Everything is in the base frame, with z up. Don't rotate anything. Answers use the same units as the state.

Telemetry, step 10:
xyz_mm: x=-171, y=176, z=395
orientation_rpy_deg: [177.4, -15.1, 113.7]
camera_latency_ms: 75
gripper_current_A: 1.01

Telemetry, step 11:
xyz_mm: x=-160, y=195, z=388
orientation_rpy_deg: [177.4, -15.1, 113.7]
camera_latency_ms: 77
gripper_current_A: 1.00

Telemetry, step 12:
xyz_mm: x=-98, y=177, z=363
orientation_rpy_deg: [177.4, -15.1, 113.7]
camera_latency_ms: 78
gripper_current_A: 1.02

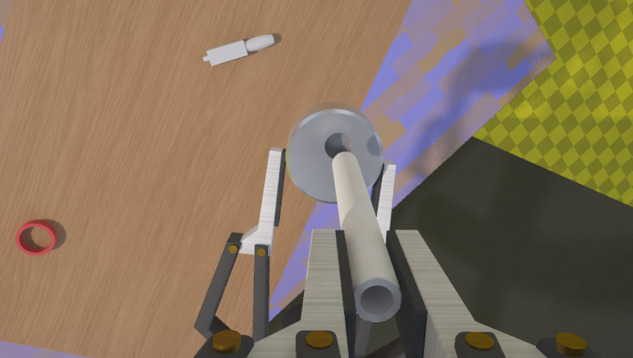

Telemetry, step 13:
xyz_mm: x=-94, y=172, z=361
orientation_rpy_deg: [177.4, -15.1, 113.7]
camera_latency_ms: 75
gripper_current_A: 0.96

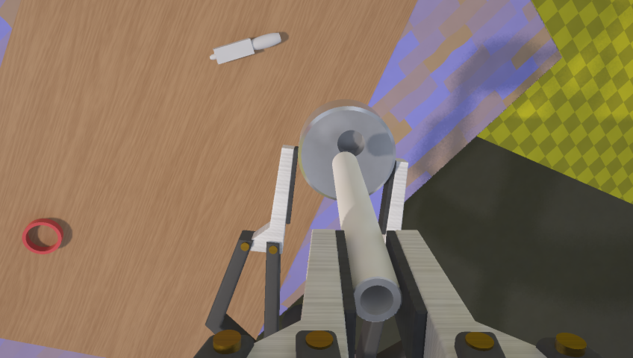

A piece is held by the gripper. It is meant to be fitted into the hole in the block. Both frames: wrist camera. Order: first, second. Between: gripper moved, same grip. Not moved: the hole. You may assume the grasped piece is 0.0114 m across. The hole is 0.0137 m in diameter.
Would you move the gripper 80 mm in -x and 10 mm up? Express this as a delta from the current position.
x=-80, y=0, z=10

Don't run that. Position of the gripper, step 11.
x=-160, y=195, z=388
